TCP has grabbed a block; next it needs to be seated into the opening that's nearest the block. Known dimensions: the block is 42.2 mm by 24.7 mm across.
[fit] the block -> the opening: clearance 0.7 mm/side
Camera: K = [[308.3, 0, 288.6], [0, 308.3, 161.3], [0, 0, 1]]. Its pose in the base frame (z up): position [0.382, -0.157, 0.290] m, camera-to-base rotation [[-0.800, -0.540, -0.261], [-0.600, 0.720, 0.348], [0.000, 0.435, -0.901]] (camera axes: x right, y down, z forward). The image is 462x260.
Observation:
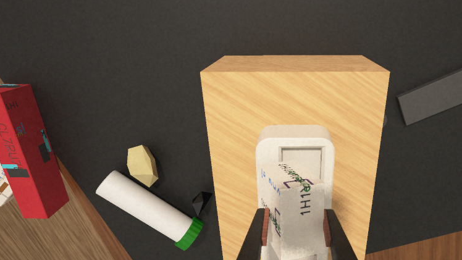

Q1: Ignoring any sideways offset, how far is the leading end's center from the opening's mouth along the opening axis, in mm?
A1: 8.1 mm

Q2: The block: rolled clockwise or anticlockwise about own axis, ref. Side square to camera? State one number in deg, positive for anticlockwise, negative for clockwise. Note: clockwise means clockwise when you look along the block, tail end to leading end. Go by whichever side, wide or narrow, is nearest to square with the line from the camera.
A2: -34

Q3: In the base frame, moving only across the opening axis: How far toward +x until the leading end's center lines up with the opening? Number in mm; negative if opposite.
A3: -8.9

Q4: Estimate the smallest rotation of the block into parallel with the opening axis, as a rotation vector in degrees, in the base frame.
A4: [-18, 12, 0]

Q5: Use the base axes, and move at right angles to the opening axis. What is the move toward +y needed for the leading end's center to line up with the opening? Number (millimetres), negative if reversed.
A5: -13.8

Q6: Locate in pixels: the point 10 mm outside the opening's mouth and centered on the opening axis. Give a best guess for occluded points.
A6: (302, 187)

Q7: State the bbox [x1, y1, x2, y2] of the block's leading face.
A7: [258, 159, 295, 225]

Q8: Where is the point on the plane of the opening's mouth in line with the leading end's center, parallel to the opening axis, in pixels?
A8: (278, 186)

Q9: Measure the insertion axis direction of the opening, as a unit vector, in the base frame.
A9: [0.00, 0.00, -1.00]

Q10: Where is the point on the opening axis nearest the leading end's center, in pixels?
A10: (301, 185)

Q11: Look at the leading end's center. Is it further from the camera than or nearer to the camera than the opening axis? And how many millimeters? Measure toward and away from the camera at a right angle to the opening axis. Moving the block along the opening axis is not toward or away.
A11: 5.6 mm further

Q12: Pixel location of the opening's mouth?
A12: (301, 179)

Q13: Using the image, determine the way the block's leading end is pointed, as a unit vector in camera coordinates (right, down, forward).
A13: [-0.35, -0.29, 0.89]

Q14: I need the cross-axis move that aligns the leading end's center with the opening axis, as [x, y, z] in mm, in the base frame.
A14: [-8.9, -13.8, 0.0]

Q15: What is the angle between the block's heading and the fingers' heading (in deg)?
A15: 22

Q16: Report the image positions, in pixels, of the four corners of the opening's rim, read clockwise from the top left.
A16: (281, 149), (322, 149), (319, 206), (282, 206)

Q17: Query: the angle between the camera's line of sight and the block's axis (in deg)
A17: 30

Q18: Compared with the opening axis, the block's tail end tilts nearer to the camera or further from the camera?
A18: Nearer

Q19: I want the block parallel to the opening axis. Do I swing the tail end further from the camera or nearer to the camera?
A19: Further

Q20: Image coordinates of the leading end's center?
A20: (277, 193)

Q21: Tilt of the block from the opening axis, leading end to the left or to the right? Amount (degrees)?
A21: 20° left

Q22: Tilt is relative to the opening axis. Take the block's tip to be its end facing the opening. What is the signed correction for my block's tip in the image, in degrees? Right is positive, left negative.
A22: 20°

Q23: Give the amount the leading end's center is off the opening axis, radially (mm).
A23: 16.4
